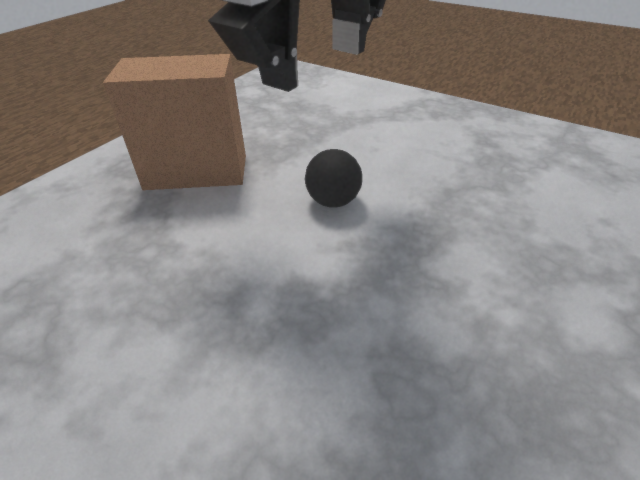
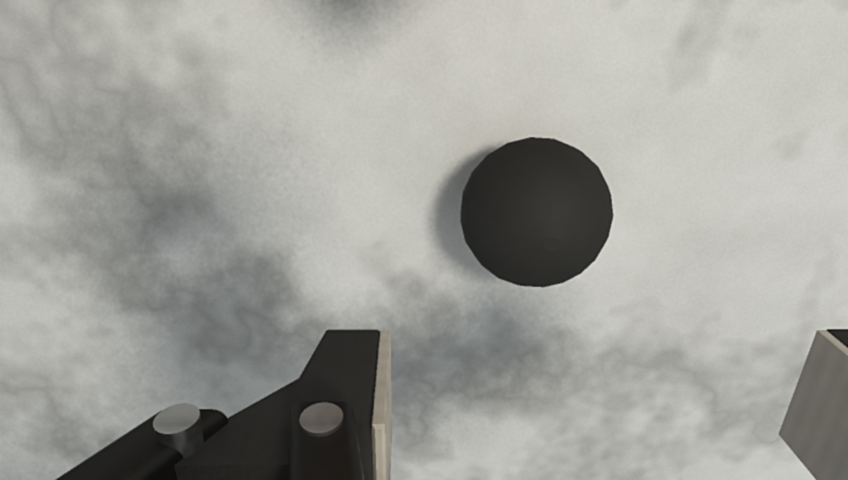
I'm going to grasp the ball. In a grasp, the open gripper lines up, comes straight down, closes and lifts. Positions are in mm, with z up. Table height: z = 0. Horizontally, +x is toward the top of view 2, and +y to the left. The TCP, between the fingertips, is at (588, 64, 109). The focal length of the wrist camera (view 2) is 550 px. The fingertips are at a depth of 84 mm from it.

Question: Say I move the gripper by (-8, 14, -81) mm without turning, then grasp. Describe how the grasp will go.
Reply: A finger hits the ball on the way in.

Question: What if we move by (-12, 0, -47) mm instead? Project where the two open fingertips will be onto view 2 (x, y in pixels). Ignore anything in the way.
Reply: (398, 294) and (657, 294)
